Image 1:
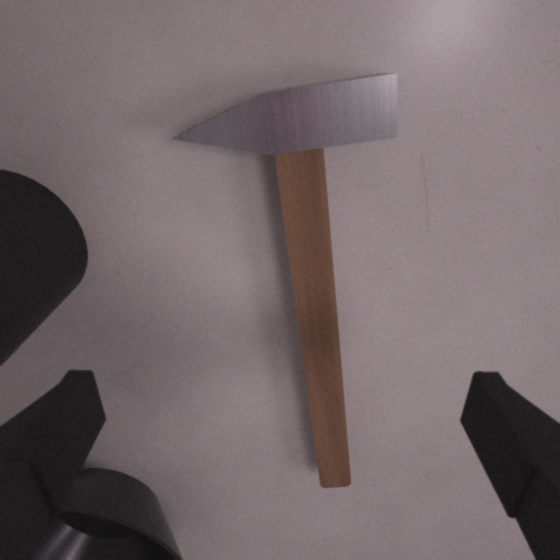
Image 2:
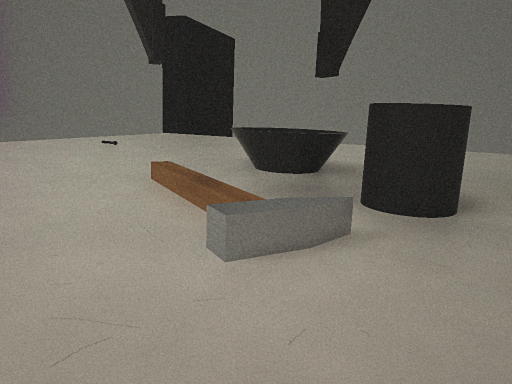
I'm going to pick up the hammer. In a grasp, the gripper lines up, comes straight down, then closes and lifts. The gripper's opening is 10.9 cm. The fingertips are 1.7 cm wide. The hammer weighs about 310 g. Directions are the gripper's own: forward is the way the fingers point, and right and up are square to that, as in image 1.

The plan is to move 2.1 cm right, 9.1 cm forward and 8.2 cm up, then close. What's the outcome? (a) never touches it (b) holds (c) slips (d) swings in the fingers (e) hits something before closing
c

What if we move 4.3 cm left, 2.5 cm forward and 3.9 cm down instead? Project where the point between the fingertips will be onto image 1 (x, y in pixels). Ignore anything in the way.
(176, 424)

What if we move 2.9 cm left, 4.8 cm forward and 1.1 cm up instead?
(209, 288)

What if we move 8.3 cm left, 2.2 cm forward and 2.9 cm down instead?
(64, 410)

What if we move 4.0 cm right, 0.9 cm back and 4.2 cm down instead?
(405, 513)

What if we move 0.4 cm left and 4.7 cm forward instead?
(271, 312)

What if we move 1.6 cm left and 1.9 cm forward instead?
(236, 357)

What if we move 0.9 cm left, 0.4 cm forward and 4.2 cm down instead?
(257, 478)
